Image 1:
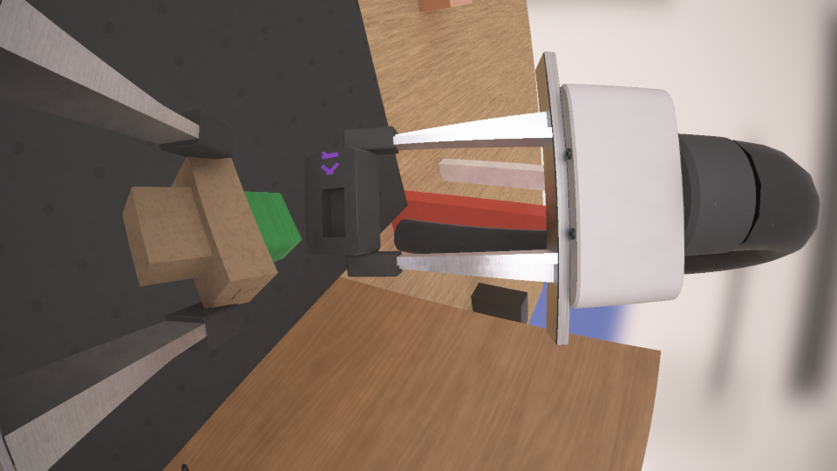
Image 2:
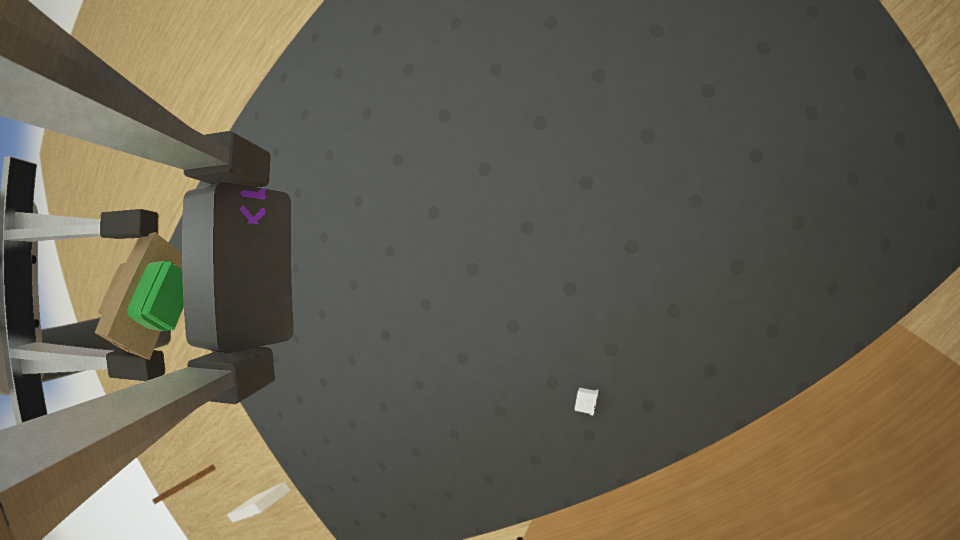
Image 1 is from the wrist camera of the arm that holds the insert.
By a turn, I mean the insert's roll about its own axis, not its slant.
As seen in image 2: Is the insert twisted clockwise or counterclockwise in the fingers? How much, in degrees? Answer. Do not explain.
Clockwise, 32°
